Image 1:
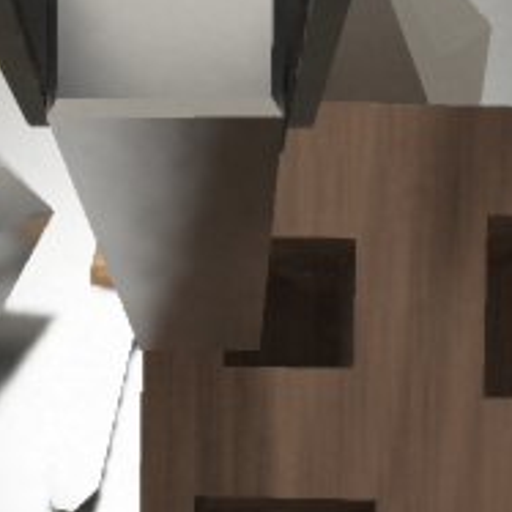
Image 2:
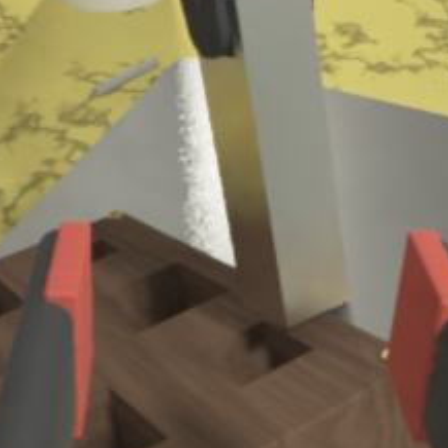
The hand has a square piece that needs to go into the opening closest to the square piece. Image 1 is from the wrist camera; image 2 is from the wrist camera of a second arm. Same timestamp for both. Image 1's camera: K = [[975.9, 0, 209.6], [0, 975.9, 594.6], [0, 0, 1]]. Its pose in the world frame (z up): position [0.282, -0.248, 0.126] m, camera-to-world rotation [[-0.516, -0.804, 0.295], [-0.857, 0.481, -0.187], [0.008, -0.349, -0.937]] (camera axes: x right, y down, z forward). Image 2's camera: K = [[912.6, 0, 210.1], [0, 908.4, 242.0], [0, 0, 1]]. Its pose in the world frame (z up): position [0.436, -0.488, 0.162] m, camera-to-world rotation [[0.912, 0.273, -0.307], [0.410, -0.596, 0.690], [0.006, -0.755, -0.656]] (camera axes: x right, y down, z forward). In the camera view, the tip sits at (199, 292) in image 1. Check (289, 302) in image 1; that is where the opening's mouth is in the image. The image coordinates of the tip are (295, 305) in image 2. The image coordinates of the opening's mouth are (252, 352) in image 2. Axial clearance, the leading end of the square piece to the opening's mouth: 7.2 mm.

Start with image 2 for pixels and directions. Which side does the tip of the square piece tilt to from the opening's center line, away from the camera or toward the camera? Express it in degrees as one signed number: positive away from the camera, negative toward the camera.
-0.8
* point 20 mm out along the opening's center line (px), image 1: (299, 268)
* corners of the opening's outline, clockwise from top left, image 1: (225, 235), (356, 237), (353, 368), (223, 366)

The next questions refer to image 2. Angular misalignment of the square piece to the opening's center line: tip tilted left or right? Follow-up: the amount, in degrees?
1.3 degrees left
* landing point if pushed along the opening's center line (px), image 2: (299, 326)

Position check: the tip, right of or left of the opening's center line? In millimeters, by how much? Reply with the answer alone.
14.6 mm right

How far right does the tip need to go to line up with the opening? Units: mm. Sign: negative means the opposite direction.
-14.6
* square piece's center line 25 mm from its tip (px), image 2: (283, 226)
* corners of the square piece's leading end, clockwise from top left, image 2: (248, 307), (301, 283), (344, 302), (289, 329)
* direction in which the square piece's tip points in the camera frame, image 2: [0.17, 0.91, 0.38]
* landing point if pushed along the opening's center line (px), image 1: (200, 303)
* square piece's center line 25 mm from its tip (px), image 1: (194, 245)

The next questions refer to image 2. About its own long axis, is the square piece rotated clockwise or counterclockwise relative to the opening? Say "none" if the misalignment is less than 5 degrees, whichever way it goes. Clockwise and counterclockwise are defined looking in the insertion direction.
none

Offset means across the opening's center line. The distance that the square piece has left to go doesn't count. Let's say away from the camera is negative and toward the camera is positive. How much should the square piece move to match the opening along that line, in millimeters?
+9.4 mm

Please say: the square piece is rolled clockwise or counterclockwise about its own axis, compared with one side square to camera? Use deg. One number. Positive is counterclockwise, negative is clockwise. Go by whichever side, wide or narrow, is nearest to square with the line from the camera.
+33.8
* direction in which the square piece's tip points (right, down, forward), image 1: [0.02, -0.01, 1.00]
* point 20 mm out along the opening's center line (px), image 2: (239, 290)
